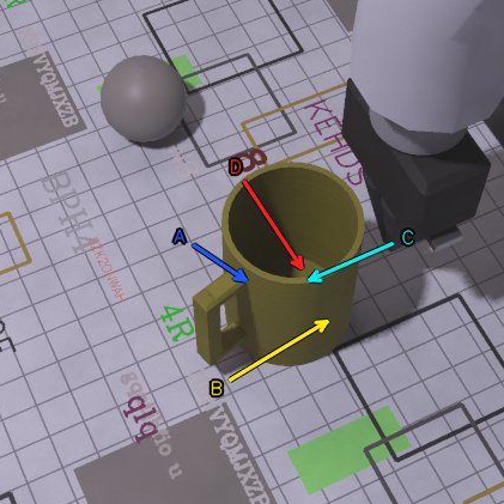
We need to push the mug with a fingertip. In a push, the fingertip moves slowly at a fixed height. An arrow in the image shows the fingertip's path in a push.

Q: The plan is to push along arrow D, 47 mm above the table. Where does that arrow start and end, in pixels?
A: From (244, 181) to (301, 267)

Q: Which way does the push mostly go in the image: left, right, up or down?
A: down

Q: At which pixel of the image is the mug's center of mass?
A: (281, 279)

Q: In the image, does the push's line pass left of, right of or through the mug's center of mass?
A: Right of it

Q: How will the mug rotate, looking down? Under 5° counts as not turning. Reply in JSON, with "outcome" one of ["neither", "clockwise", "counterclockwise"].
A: {"outcome": "clockwise"}
